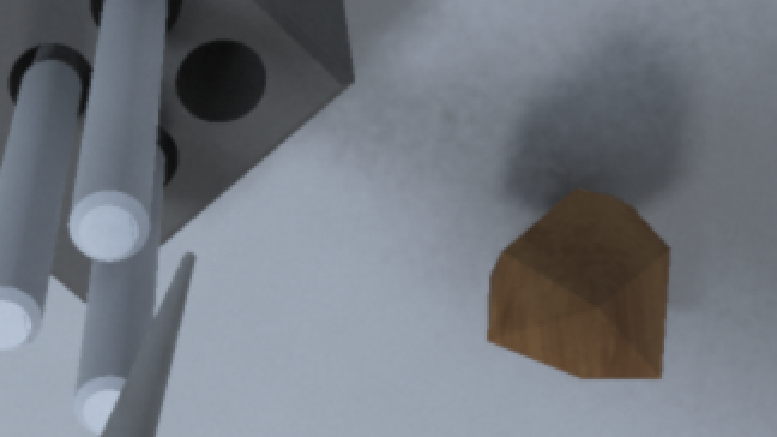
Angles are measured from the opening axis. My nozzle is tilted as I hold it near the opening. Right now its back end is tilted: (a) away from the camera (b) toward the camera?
a
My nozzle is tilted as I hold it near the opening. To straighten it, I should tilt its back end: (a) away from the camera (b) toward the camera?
b
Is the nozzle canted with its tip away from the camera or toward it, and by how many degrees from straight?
Tip toward the camera, 7.6°
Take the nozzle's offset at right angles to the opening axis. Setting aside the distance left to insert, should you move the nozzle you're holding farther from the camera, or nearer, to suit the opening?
Nearer
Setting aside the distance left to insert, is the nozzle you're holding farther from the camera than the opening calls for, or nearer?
Farther
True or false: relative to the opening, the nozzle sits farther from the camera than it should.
True
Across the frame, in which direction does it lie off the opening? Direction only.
left
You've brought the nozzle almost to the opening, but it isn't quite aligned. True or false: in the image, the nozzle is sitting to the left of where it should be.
True
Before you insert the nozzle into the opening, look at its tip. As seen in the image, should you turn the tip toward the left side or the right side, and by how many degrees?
The left side, 10.5 degrees
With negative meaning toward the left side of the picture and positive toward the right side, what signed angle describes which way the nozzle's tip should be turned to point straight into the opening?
-10.5°
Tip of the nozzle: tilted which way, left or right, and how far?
10.5° to the right
